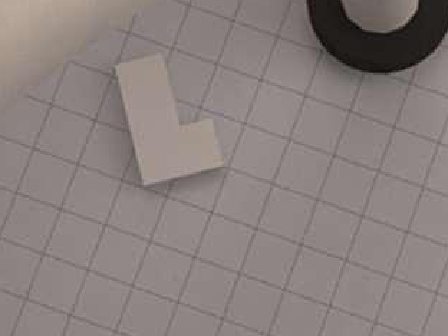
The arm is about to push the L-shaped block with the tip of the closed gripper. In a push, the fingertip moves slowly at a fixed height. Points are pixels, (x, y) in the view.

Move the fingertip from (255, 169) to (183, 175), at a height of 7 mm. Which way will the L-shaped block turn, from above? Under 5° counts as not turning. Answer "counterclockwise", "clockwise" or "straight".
clockwise
